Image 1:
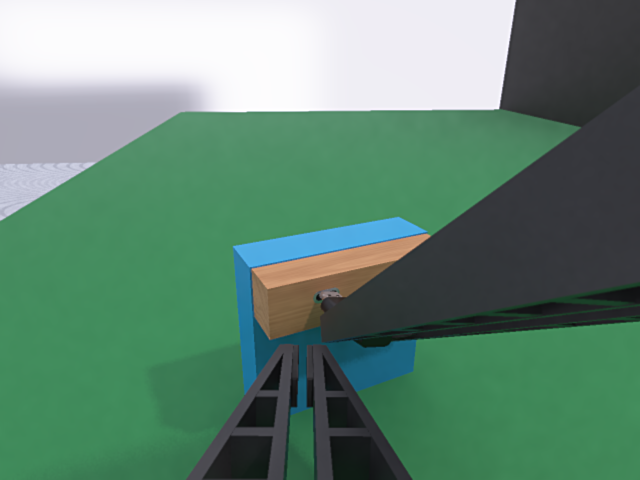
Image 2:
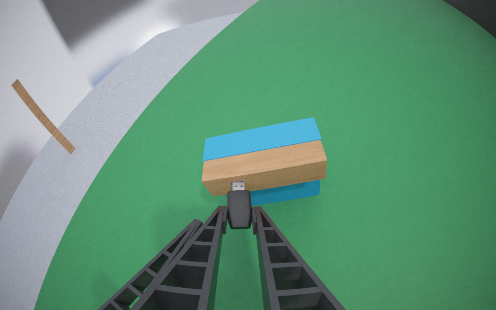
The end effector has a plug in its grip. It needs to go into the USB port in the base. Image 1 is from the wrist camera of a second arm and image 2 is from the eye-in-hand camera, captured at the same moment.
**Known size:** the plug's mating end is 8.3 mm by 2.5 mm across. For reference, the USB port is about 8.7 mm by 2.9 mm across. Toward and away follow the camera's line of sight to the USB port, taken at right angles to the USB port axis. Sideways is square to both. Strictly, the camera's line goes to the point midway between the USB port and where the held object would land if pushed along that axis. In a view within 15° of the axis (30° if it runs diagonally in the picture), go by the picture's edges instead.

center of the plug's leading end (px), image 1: [328, 294]
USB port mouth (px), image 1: [326, 295]
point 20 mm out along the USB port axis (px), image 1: [353, 322]
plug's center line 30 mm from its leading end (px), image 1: [374, 338]
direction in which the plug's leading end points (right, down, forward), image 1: [-0.47, -0.36, 0.81]
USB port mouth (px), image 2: [237, 183]
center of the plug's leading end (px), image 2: [238, 183]
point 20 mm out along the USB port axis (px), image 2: [237, 210]
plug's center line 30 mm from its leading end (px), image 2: [240, 225]
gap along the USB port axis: 0.3 mm
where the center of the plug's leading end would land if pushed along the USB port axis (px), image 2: [238, 182]
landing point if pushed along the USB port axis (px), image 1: [328, 293]
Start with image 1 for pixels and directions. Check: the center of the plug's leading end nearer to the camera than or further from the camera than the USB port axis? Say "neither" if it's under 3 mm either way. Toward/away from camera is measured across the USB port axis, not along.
neither
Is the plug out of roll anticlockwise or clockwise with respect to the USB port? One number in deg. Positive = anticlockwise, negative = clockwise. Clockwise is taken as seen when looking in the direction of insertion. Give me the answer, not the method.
-16
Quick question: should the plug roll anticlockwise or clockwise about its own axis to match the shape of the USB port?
anticlockwise
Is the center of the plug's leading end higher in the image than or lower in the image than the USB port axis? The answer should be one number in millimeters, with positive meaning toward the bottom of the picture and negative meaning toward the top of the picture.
-0.8
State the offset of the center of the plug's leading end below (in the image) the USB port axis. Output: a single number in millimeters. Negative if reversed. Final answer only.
-0.8
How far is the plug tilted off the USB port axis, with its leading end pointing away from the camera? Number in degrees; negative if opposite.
-2
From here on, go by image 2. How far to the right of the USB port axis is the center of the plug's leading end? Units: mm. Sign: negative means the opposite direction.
0.6
